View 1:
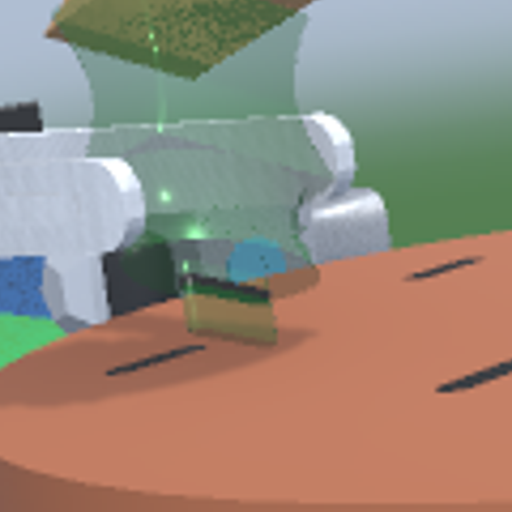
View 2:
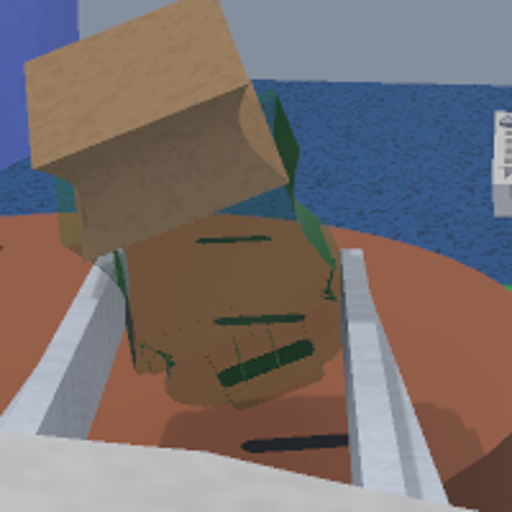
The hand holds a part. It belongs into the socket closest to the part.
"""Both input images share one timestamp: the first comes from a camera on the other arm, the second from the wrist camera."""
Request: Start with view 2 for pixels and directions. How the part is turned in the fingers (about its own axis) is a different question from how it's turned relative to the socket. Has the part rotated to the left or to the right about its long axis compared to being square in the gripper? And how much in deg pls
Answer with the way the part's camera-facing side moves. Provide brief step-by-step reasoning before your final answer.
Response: Across its tip, its midline runs from (237, 406) to (322, 374)
Square in the fingers, that would run from (236, 399) to (323, 381)
So it's rolled about 13° to the right
Final answer: Right, 13°

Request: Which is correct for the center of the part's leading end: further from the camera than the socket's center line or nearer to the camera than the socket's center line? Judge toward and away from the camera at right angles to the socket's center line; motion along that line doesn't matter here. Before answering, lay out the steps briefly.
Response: View 2: tip at (279, 390), socket at (300, 443)
View 1: tip at (233, 338), socket at (156, 359)
Let g be the gap along the axis, d the offset away from view 2's camera, and s the offset to the right in view 2
s ≈ -2.5 mm
In view 2 it looks 6.8 mm out along the axis: 0.9 g + 0.43 d = 6.8
In view 1 it looks 1.1 mm out along the axis: 0.98 g - 0.14 d - 0.1 s = 1.1
Solving: g = 2.4 mm, d = 10.8 mm
Final answer: Further

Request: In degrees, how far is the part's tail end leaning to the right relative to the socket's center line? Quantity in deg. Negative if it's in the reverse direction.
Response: -17

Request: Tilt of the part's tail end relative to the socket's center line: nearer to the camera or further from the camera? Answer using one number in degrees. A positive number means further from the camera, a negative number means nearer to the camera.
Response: -25
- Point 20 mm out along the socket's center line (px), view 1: (129, 177)
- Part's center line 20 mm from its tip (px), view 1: (206, 166)
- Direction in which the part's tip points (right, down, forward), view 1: [0.13, 0.93, -0.34]
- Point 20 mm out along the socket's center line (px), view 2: (298, 287)
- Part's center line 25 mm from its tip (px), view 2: (213, 253)
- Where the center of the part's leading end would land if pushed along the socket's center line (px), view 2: (280, 407)
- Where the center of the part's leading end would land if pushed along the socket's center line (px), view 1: (236, 360)

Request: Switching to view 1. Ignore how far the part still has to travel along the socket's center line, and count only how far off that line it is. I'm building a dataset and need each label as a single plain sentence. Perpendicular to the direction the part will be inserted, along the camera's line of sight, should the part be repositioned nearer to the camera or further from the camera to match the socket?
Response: It should be repositioned further from the camera.

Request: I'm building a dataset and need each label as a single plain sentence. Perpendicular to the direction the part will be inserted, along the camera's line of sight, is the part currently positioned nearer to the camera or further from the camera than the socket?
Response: It is positioned nearer to the camera.

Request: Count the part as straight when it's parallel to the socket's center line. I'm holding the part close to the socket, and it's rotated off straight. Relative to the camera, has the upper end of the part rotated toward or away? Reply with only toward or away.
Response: away

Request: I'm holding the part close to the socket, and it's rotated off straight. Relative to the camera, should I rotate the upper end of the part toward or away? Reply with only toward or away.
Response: toward
